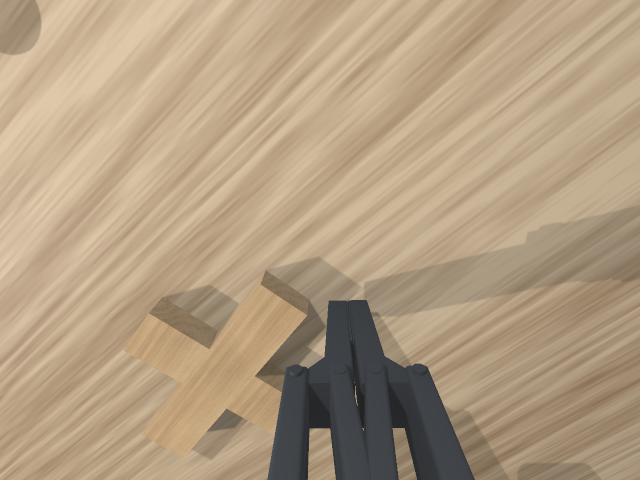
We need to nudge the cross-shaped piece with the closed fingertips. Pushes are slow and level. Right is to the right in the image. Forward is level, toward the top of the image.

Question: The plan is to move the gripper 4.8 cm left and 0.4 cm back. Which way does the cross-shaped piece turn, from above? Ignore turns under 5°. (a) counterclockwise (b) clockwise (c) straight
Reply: a
